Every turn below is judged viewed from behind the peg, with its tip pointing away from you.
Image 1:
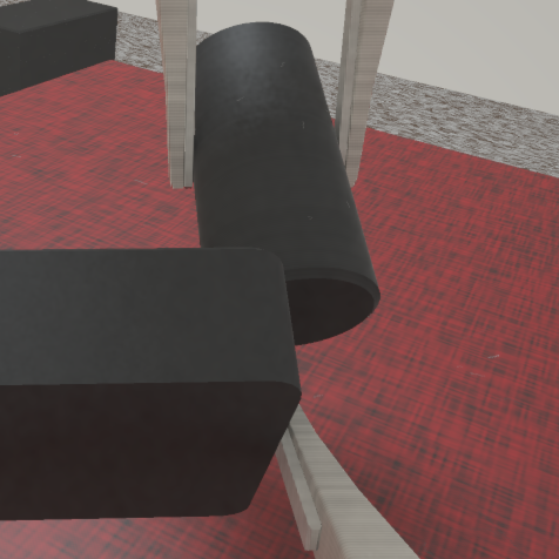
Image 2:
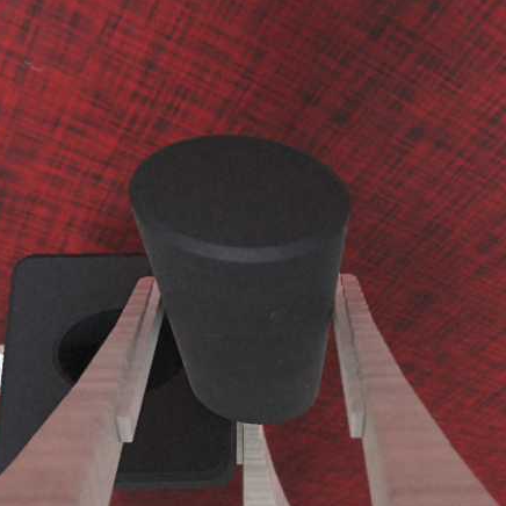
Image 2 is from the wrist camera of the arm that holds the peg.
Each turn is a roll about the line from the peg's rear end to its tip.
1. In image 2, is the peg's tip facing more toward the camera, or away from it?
away
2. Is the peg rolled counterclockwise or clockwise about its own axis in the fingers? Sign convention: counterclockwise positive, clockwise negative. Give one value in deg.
-9
